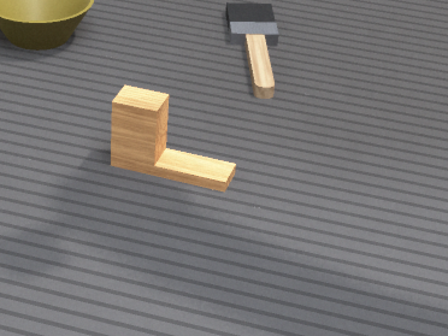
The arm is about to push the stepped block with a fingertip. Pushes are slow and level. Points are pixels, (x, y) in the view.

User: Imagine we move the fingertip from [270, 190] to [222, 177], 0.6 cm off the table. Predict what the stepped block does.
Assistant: It slides along with almost no turn.
